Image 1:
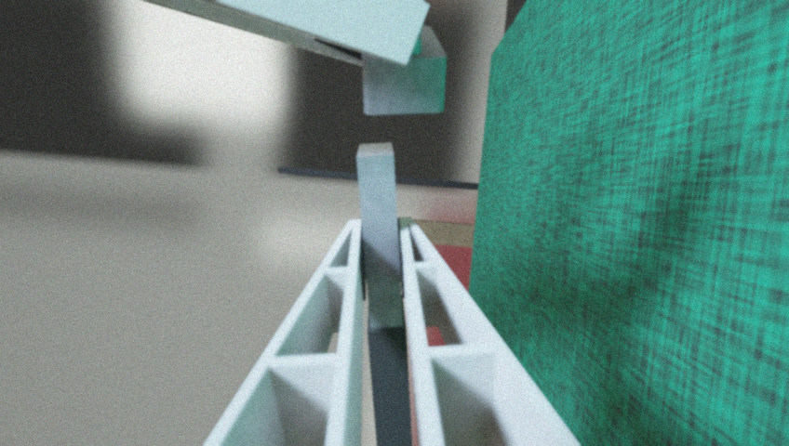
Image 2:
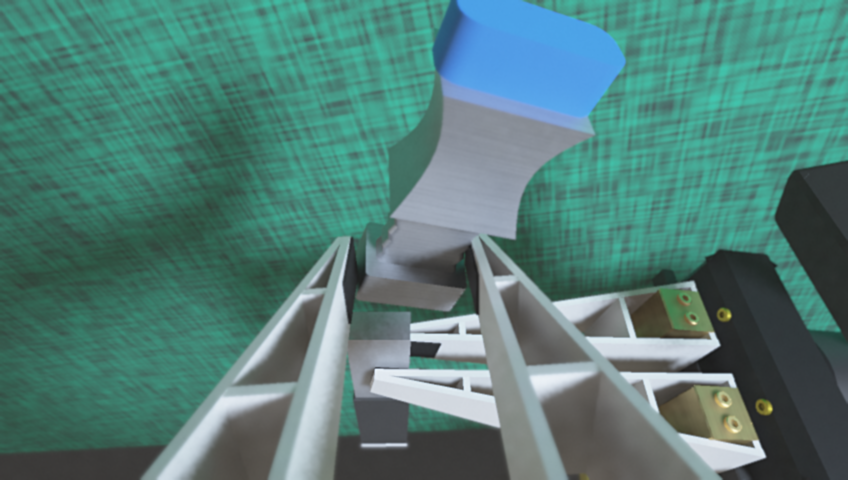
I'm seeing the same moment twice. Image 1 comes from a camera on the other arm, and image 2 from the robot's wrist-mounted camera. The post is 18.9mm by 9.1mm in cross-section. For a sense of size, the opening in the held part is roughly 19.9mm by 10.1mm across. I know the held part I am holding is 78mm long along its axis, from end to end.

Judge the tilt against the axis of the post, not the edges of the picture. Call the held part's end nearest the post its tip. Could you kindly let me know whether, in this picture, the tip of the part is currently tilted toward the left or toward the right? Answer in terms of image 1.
The tip is tilted toward the left.

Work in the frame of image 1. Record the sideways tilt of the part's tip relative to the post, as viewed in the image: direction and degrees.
Left, 2.3°

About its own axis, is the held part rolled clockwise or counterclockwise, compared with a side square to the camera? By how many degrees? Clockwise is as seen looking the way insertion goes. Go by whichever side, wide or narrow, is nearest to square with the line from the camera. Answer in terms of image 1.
Counterclockwise, 4.6°

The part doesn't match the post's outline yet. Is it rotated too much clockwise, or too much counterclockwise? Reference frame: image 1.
It's rotated too much counterclockwise.

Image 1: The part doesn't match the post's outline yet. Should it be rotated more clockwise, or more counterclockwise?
It should be rotated more clockwise.

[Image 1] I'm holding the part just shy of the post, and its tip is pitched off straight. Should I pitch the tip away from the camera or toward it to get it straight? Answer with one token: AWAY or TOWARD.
TOWARD

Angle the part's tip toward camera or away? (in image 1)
toward

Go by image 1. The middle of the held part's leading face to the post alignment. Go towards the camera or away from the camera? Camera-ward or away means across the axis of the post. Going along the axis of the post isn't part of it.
Away

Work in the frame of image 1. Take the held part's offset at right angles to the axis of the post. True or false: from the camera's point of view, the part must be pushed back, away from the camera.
True
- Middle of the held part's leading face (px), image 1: [399, 92]
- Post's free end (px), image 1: [375, 149]
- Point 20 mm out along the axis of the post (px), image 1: [370, 69]
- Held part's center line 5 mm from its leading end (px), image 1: [399, 71]
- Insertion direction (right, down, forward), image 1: [0.05, 0.94, 0.33]
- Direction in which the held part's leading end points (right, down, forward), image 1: [0.00, 0.81, 0.58]
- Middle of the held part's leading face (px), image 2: [403, 279]
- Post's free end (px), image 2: [378, 325]
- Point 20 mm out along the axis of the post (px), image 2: [376, 290]
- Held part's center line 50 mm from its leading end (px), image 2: [474, 149]
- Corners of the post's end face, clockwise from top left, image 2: [347, 311], [410, 311], [410, 339], [345, 340]
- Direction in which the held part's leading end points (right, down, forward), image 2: [-0.33, 0.60, 0.73]
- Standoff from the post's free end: 14.5 mm
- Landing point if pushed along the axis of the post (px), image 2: [402, 305]
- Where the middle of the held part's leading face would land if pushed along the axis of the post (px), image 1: [402, 152]

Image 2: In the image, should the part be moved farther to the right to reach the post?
No
